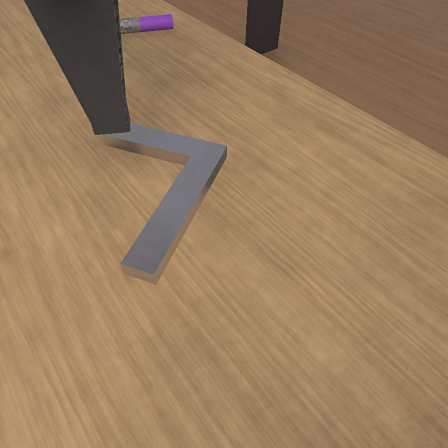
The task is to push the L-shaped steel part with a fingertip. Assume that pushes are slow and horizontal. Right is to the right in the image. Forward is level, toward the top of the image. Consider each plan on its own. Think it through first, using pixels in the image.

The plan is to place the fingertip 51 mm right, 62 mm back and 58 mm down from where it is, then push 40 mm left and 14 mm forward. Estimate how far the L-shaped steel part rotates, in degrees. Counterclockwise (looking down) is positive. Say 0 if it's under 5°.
Center of mass: [169, 176]
Path: [199, 272] to [136, 252]
Looking along the push, its line passes 70 mm left of the center of mass.
Pushing on the left turns it clockwise.
Answer: -17

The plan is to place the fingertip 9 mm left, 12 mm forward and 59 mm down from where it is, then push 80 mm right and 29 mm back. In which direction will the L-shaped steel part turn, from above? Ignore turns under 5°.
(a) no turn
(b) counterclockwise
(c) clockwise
Center of mass: [169, 176]
Path: [122, 186] to [232, 216]
Looking along the push, its line passes 20 mm right of the center of mass.
Pushing on the right turns it counterclockwise.
Answer: b
